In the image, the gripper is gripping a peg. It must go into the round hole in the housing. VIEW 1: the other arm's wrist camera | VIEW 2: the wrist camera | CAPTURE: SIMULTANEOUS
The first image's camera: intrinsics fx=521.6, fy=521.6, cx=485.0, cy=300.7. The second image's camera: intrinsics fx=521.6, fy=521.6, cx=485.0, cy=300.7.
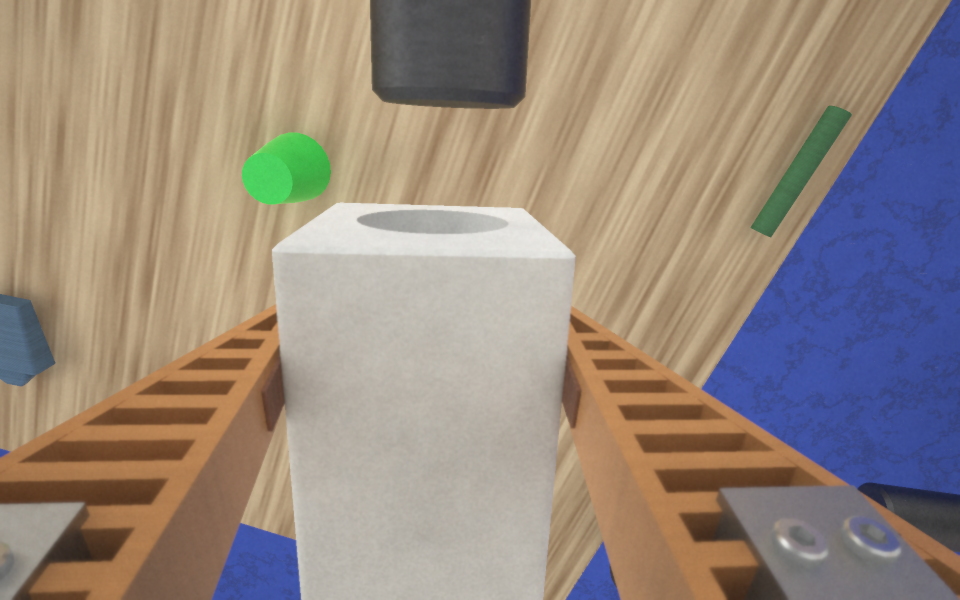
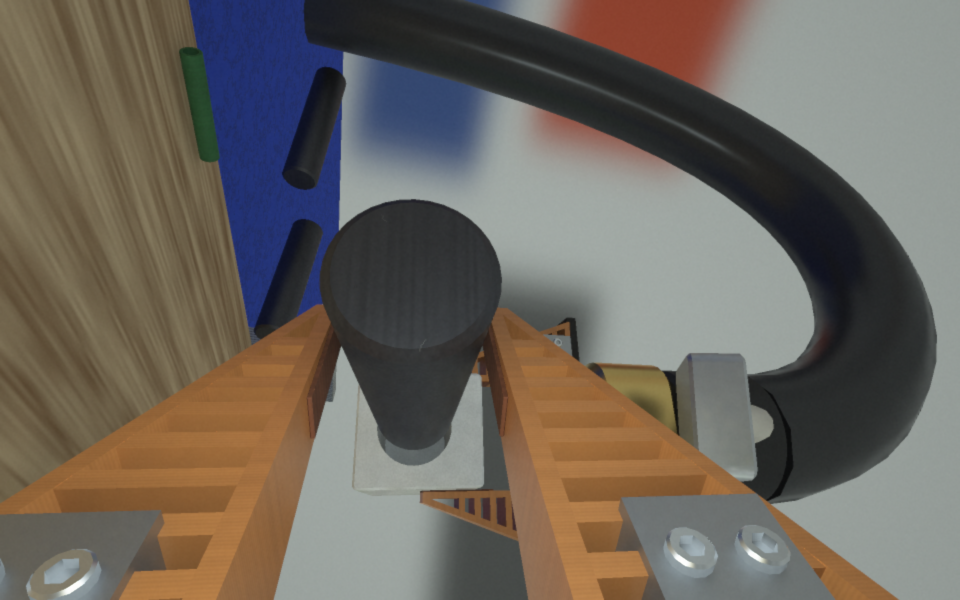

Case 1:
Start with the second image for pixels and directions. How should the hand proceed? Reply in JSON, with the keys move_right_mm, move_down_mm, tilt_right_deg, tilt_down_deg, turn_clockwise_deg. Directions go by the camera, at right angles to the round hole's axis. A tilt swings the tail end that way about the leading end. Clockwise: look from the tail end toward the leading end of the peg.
{"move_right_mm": 0.0, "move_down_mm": 3.0, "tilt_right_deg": 0, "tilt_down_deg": 0, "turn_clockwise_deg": 0}
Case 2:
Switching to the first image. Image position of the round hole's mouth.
(433, 220)
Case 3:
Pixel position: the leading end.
(449, 104)
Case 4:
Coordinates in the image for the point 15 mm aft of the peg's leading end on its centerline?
(450, 24)
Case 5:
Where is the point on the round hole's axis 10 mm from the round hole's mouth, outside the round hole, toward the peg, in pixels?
(434, 174)
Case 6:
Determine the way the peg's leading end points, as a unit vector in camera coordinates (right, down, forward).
[-0.04, 0.95, 0.30]
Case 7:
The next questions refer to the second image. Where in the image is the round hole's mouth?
(414, 427)
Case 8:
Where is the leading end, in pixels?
(414, 411)
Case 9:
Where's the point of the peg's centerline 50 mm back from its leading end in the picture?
(414, 383)
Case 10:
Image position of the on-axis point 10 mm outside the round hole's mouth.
(414, 423)
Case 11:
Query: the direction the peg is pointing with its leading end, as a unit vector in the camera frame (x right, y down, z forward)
[-0.12, 0.37, 0.92]
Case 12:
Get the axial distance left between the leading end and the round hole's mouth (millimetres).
24.2 mm
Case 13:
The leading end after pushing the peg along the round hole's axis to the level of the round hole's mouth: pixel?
(415, 420)
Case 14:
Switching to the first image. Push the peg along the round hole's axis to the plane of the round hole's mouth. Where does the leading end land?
(447, 220)
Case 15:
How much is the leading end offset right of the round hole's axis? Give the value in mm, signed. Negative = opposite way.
+3.0
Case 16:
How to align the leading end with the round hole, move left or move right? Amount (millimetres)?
Left, 3.0 mm
